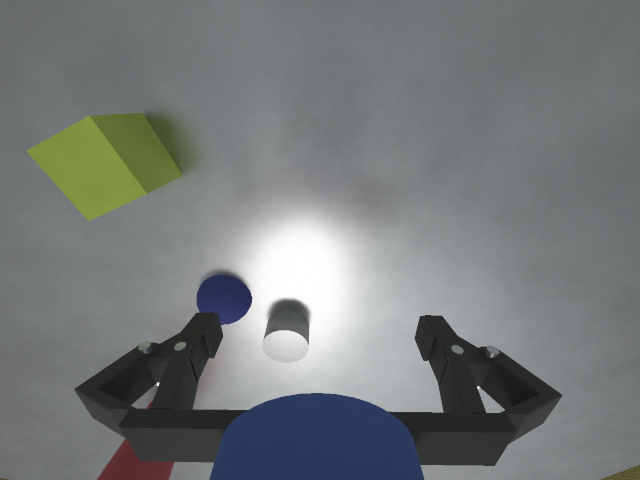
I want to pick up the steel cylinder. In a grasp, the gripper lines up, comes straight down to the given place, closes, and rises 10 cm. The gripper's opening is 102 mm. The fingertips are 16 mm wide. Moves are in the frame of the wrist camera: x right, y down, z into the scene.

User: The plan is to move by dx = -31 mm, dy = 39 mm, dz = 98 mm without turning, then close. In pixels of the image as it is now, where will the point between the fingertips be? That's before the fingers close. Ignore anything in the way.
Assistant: (284, 334)

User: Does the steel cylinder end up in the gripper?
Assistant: Yes
